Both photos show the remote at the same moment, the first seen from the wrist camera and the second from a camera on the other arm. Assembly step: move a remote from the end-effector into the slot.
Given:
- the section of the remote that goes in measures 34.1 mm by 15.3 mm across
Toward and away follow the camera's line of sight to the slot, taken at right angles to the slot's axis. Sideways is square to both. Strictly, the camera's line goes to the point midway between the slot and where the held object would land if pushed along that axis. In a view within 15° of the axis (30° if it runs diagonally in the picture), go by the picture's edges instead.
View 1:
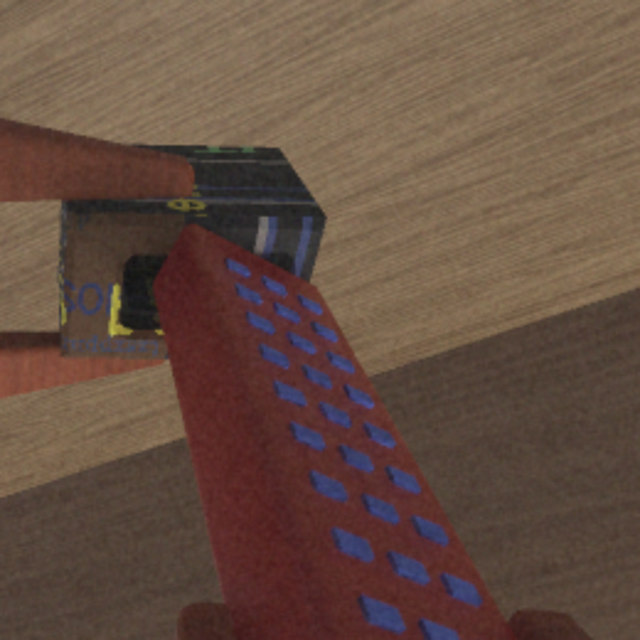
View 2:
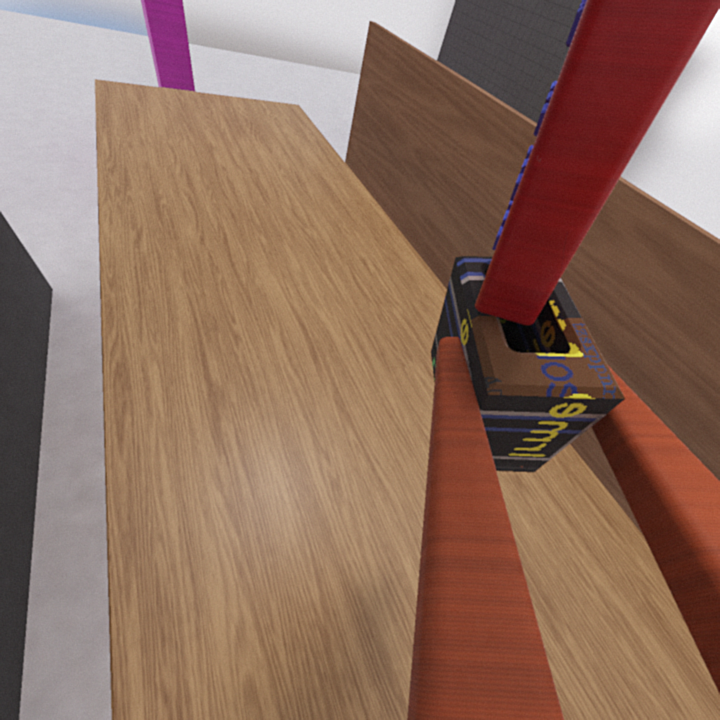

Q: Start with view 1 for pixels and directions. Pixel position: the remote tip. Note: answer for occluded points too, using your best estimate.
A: (235, 288)

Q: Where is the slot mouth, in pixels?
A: (201, 297)

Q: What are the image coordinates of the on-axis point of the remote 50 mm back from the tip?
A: (282, 408)

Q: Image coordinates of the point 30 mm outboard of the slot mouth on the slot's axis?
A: (222, 362)

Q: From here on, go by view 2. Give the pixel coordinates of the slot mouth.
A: (525, 301)

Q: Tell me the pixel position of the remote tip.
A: (512, 282)

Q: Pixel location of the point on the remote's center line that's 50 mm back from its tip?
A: (619, 47)

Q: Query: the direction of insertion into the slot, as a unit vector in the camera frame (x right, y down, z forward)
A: [0.01, 0.61, 0.79]

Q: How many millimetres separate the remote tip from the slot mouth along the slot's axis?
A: 1.3 mm

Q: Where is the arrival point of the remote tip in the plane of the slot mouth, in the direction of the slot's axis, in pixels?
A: (510, 286)

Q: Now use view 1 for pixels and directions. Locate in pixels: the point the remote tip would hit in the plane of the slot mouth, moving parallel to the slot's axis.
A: (234, 286)

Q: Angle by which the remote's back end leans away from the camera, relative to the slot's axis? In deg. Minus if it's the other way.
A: 0

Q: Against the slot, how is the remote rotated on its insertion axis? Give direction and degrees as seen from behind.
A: Clockwise 23°

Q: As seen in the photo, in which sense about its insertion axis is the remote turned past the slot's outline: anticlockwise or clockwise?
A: clockwise

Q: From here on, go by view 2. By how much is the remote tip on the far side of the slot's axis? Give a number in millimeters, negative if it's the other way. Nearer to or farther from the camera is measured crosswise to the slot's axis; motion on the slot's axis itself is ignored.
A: 4.6

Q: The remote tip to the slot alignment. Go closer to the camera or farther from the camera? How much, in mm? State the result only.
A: Closer, 4.6 mm
